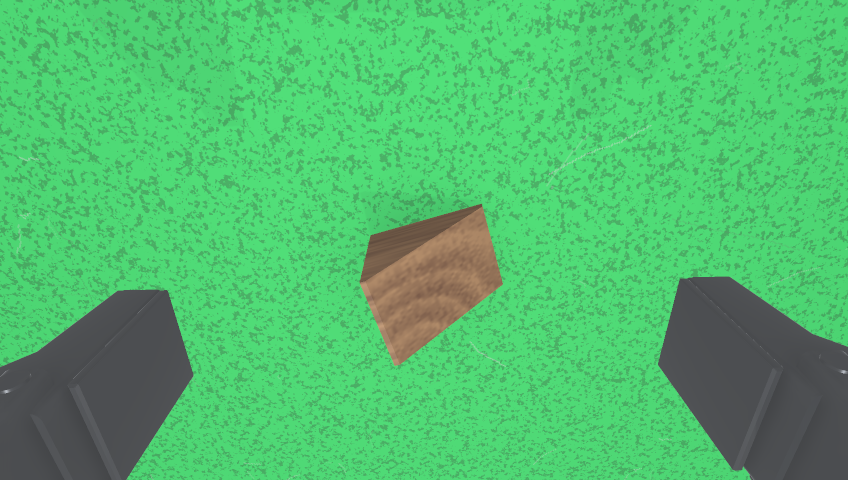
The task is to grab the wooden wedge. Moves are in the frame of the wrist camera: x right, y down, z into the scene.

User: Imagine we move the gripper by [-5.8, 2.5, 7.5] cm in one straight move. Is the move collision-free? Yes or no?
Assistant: No

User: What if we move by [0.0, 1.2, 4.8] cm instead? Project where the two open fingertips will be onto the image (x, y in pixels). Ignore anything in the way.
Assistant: [260, 339] and [588, 332]

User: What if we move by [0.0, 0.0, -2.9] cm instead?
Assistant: [82, 373] and [767, 357]
